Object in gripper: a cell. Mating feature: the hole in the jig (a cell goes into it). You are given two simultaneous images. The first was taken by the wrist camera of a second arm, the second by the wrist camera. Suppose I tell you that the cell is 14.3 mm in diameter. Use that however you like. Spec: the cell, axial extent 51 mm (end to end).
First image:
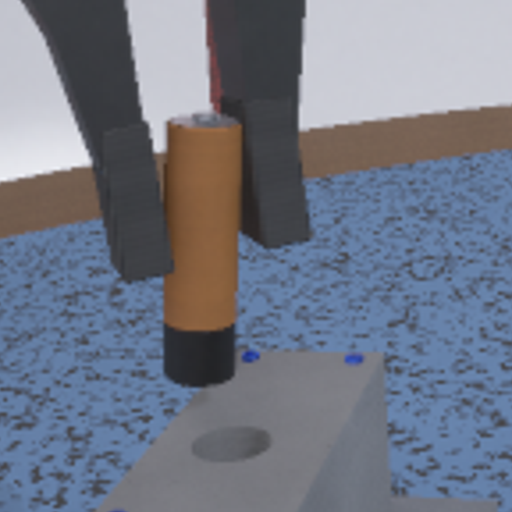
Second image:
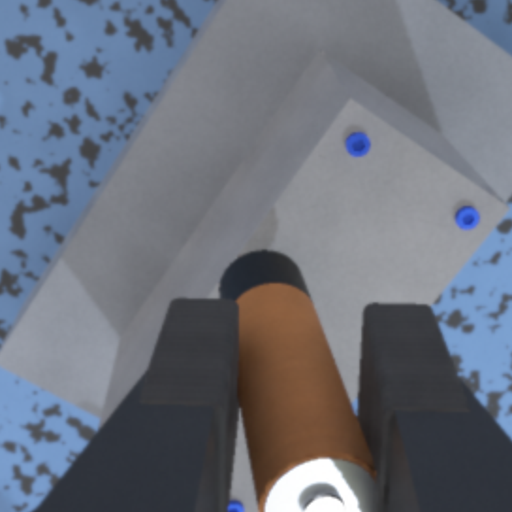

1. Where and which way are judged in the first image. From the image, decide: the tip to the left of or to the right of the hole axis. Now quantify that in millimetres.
5 mm left
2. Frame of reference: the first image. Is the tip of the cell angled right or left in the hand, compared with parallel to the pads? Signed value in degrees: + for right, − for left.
-10
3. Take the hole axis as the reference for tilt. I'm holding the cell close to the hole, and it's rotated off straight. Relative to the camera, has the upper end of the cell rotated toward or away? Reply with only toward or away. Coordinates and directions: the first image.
toward
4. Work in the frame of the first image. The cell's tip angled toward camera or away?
away
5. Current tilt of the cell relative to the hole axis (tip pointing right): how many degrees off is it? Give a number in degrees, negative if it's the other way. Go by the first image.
-6
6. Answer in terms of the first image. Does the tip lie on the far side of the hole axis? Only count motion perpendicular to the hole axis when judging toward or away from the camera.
yes
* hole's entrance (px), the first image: [231, 443]
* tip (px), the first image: [199, 373]
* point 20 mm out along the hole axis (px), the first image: [220, 341]
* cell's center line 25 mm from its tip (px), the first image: [200, 251]
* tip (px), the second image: [261, 287]
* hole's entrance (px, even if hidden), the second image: [263, 360]
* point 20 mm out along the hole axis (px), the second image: [268, 425]
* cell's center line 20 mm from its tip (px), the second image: [280, 354]
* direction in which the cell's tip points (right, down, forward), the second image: [-0.15, -0.41, 0.90]
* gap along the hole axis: 8 mm
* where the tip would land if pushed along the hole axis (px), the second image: [259, 268]
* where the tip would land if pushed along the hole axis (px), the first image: [203, 409]
